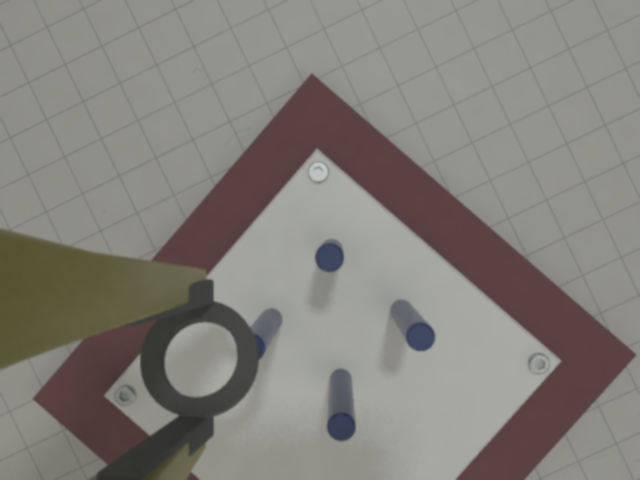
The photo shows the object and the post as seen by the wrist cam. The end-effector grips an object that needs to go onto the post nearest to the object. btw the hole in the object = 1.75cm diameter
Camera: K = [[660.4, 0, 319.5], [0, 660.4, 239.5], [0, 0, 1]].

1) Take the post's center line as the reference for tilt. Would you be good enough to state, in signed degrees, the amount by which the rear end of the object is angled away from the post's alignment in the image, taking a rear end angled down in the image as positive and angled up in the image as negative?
-20.6°

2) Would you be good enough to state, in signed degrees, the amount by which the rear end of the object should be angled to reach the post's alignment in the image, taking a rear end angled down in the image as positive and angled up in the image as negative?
+20.6°

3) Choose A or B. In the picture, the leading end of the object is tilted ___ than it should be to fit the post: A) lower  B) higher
A

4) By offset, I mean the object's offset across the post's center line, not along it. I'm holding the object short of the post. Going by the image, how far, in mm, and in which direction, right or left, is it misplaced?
9.3 mm, left
